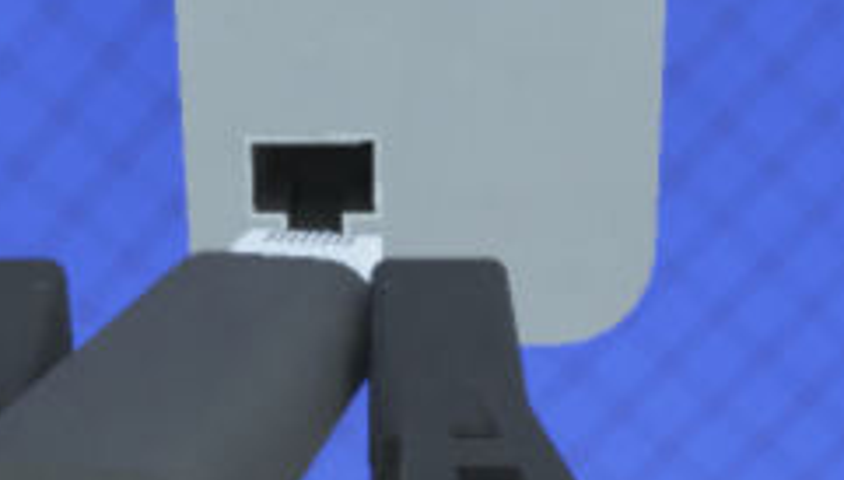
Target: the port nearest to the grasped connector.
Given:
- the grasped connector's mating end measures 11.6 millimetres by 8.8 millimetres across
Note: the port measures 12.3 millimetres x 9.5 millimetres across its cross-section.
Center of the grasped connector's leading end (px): (317, 268)
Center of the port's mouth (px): (313, 177)
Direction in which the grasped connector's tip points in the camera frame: [0.23, -0.34, 0.91]
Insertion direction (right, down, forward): [0.07, -0.36, 0.93]
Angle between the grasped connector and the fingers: 18°
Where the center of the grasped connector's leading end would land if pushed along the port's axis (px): (335, 203)

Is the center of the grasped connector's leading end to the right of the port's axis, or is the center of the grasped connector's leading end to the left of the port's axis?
Right

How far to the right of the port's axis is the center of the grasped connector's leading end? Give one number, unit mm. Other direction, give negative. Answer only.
2

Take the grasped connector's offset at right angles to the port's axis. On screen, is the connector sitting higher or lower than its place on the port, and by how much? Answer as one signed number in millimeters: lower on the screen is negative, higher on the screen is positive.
-3 mm

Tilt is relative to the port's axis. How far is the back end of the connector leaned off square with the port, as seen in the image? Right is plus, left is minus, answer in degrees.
-9°

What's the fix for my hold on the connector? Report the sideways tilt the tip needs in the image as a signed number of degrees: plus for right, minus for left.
-9°

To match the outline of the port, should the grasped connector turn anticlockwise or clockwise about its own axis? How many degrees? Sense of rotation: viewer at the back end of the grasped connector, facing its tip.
2° anticlockwise

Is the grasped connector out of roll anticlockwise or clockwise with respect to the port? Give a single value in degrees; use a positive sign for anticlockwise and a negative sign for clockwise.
-2
